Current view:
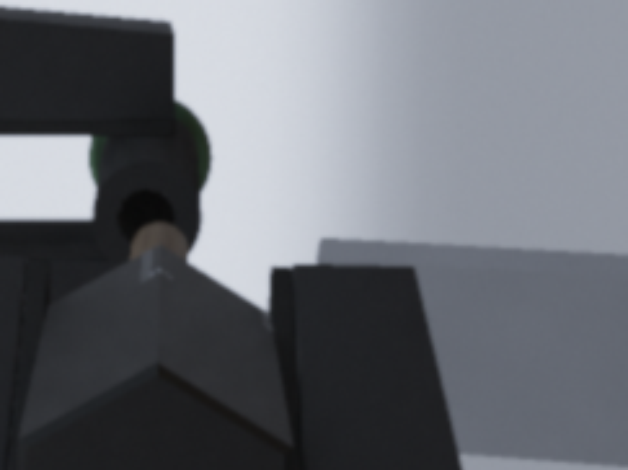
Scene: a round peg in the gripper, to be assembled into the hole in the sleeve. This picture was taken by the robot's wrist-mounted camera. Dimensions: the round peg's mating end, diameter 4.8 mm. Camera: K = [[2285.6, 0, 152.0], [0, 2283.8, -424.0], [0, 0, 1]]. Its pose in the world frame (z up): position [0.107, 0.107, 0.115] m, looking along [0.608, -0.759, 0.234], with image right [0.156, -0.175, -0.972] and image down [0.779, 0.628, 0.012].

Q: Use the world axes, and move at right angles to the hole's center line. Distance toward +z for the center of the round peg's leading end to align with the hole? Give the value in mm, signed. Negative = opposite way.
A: 1

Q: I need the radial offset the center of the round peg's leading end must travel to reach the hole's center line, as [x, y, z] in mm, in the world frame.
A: [0.0, 0.3, 1.2]

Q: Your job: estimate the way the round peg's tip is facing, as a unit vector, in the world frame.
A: [0.67, -0.70, 0.23]

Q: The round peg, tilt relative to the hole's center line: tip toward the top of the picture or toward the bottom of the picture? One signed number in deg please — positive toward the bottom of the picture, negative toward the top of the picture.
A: 0

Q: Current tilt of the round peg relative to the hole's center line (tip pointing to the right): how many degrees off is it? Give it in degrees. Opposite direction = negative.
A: 0

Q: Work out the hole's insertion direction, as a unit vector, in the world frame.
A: [0.67, -0.70, 0.23]

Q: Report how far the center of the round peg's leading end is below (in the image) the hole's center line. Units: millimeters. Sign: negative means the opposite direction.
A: 0
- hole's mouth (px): (146, 218)
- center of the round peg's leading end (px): (160, 252)
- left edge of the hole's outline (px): (118, 217)
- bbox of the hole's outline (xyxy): [118, 189, 175, 246]
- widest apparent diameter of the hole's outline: 58 px
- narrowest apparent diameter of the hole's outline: 56 px
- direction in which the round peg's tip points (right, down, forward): [0.01, 0.09, 1.00]

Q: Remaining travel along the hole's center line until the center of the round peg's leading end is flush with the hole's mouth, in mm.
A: Hard to tell from nearly end-on: about 10 to 32 mm. A look from the side would settle it.
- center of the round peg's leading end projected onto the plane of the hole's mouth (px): (160, 215)
